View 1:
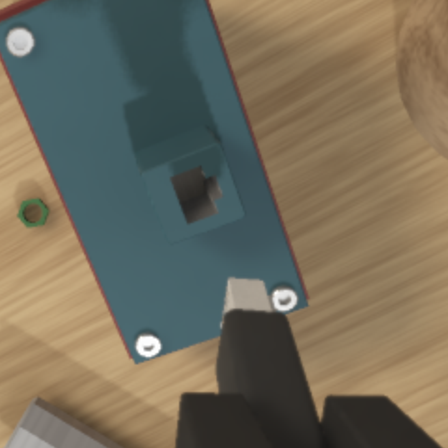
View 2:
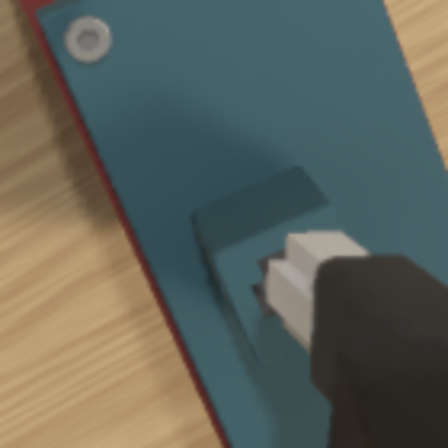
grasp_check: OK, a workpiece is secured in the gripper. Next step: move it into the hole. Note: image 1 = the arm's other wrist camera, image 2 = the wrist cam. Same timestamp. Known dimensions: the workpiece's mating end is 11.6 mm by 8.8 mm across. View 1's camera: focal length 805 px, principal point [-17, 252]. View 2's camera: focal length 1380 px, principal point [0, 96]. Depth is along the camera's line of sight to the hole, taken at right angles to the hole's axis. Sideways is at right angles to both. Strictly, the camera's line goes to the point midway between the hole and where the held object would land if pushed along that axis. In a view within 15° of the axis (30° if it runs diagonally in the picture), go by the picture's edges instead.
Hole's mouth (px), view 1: [194, 195]
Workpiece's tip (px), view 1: [241, 303]
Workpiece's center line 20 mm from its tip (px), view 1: [254, 359]
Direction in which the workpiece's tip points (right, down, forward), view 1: [0.17, -0.45, 0.88]
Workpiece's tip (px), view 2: [310, 278]
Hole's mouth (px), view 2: [295, 286]
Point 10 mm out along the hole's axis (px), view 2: [314, 316]
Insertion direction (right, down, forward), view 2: [-0.05, -0.27, 0.96]
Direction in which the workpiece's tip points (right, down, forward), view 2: [-0.14, -0.19, 0.97]
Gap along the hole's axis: 28.0 mm
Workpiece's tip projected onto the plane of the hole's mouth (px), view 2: [257, 198]
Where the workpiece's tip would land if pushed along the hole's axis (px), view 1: [215, 250]

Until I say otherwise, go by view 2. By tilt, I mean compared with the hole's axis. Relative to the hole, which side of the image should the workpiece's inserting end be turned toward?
Right

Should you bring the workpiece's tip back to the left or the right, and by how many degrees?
The right, 5.1°

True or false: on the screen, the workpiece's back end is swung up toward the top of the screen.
True

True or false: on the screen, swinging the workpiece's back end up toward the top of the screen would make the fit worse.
True

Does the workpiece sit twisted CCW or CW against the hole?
It sits twisted 24.7° CW.

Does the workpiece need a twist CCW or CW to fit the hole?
It needs a 24.7° twist CCW.

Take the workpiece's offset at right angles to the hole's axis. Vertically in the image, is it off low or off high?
High
